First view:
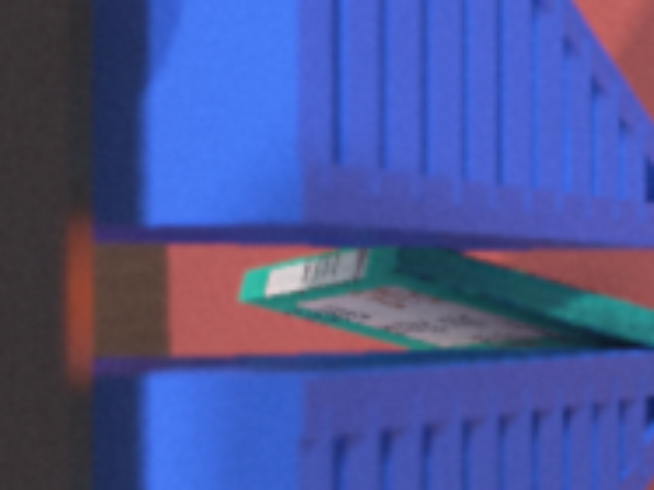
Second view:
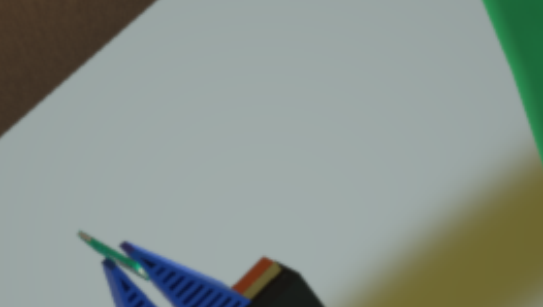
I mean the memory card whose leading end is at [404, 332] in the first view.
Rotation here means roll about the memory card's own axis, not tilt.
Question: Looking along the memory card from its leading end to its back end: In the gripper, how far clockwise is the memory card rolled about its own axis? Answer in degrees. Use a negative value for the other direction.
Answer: -15.3

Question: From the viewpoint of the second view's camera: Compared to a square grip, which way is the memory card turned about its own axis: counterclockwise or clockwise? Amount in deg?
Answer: 15.3° counterclockwise

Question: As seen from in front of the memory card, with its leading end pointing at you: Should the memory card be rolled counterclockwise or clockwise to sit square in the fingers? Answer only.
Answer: clockwise

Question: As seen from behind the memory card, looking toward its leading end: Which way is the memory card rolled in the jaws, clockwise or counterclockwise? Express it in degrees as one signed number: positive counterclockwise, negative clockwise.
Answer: -15.3
